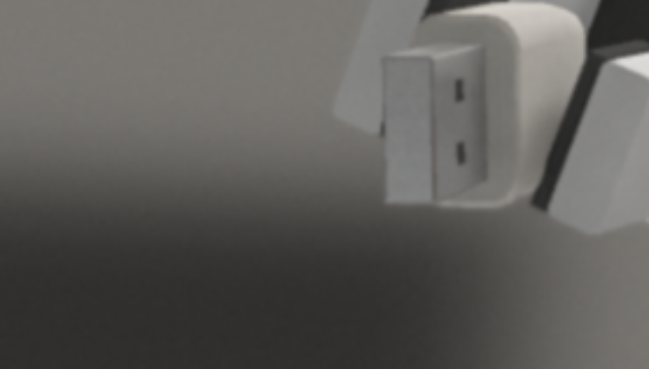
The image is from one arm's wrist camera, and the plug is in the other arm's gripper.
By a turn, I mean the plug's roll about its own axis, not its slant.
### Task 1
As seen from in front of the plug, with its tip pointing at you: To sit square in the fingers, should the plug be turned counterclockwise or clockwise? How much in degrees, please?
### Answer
clockwise, 22 degrees
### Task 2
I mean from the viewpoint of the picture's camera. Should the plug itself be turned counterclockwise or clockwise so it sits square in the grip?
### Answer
clockwise
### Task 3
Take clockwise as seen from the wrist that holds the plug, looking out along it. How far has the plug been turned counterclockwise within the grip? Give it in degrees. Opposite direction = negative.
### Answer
-22
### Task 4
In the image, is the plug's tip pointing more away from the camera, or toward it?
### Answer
toward
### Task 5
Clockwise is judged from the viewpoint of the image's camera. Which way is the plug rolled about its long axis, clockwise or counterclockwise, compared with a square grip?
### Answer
counterclockwise
